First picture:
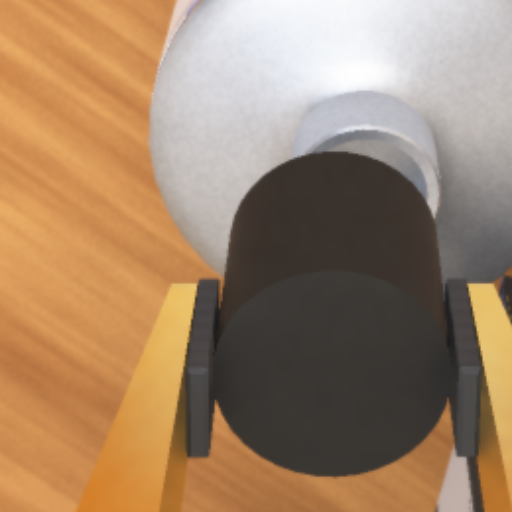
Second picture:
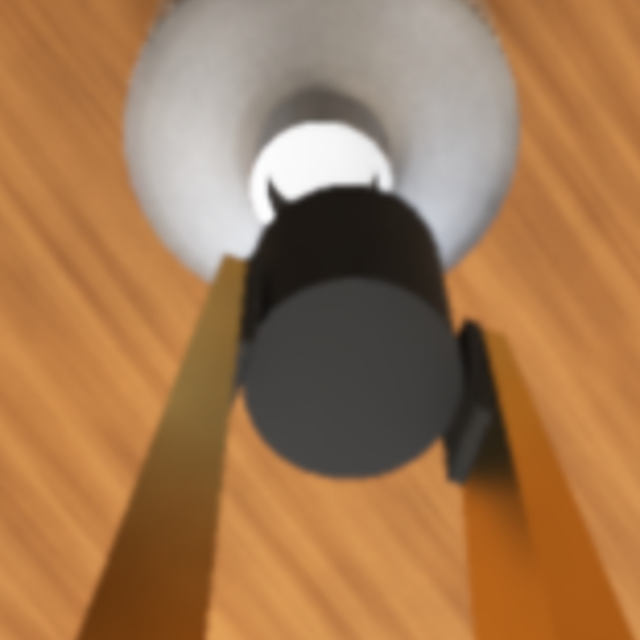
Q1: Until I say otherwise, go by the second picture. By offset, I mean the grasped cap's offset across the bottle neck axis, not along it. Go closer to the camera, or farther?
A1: Closer.
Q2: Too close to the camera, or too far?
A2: Too far.
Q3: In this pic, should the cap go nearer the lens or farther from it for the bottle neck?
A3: Nearer
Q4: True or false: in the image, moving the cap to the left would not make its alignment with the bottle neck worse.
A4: True
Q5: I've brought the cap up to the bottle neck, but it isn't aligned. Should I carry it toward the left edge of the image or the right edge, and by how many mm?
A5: The left edge, 3 mm
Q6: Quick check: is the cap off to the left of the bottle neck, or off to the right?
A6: It's off to the right.
